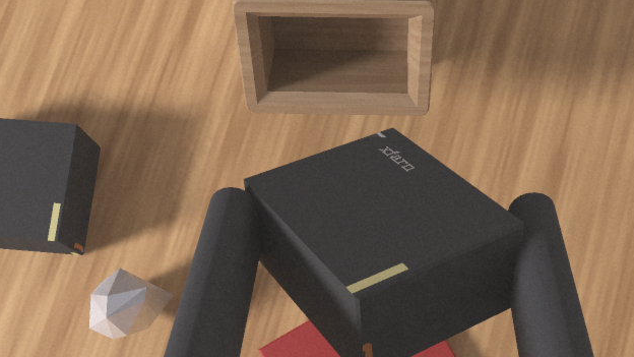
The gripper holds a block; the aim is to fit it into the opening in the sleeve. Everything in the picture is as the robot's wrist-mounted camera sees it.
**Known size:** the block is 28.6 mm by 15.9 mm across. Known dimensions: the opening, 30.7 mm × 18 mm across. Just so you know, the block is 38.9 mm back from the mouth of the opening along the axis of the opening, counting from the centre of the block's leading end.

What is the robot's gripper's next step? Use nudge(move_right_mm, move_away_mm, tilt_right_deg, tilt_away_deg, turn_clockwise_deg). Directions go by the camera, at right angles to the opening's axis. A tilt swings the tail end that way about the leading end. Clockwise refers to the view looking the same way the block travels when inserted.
nudge(0.0, -0.4, -32, 15, 0)
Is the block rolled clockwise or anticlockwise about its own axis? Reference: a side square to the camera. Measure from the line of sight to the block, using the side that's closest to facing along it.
clockwise
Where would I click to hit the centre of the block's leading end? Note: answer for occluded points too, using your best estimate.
(323, 190)
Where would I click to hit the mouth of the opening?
(335, 61)
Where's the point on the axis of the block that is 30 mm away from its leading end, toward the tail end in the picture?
(422, 282)
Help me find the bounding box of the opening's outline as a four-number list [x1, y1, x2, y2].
[256, 21, 411, 98]
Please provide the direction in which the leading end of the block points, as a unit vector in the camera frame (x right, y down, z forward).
[-0.53, -0.51, 0.68]
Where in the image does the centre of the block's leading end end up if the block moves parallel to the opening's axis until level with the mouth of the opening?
(335, 63)
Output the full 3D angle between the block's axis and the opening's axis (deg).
35°
